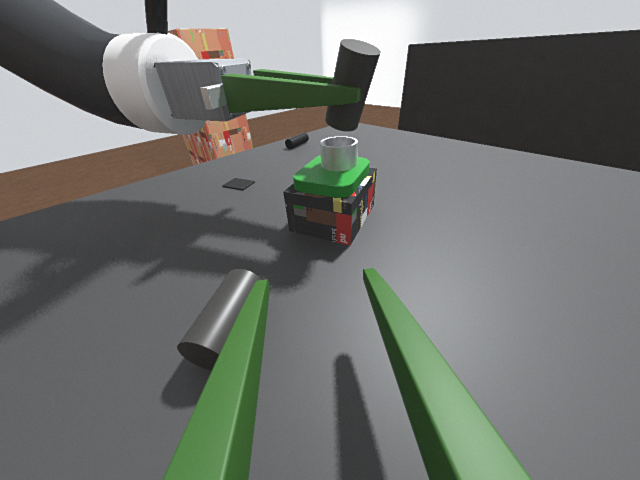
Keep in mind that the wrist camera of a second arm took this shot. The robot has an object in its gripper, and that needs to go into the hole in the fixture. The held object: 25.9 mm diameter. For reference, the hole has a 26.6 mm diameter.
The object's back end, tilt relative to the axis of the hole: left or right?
Right
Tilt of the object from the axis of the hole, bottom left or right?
Left
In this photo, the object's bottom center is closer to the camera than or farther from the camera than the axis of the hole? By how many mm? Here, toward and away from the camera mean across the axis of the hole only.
Can't tell exactly from this view: probably between 5 mm closer and 7 mm farther. A closer look or another angle would help.
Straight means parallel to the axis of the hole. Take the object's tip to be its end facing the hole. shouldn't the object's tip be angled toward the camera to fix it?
yes
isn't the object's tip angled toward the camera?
no
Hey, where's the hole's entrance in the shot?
[338, 141]
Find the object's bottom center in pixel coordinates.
[341, 122]
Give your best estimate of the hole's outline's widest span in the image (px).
33
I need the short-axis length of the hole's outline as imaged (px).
10
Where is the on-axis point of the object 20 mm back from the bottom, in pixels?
[348, 94]
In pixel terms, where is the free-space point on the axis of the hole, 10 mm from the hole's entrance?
[338, 128]
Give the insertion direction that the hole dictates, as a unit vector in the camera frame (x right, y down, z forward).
[0.05, 0.79, 0.61]
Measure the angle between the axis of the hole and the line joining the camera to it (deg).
74.0
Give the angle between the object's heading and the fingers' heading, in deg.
105.8
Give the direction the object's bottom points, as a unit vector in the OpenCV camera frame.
[-0.18, 0.59, 0.78]
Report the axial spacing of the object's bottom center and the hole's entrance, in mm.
15
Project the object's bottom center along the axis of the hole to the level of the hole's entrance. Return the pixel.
[341, 142]
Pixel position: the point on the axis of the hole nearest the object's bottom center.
[338, 121]
